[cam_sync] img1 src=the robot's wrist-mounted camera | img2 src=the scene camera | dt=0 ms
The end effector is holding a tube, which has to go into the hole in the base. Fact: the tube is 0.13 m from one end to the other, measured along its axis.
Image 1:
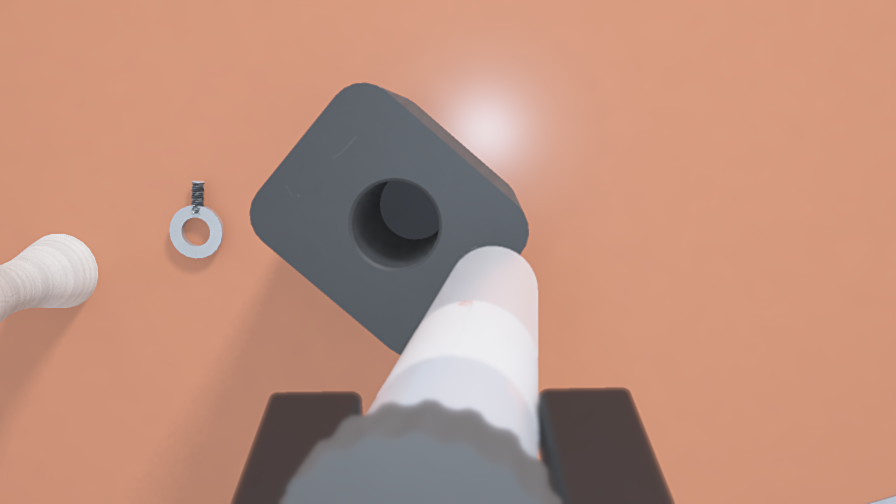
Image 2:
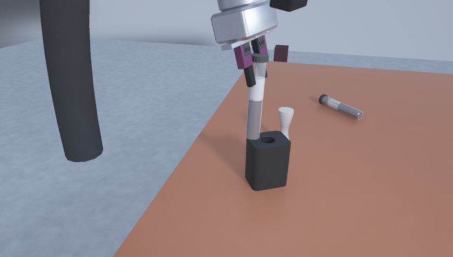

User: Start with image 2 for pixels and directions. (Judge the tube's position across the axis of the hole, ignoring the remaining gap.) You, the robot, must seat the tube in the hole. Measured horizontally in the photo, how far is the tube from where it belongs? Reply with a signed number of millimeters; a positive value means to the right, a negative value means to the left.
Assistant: -24.9 mm
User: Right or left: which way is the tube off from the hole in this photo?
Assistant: It's off to the left.
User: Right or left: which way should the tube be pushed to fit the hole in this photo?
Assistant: It should be pushed to the right.
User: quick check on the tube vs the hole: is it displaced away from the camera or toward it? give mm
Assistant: toward the camera, 16.8 mm
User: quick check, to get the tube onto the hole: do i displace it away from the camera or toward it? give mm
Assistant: away from the camera, 16.8 mm
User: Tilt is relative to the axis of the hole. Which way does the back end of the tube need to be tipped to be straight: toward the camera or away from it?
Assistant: The back end needs to be tipped toward the camera.
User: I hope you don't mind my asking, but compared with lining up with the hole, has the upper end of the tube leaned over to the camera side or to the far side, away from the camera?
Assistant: Far side
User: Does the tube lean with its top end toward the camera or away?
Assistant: away
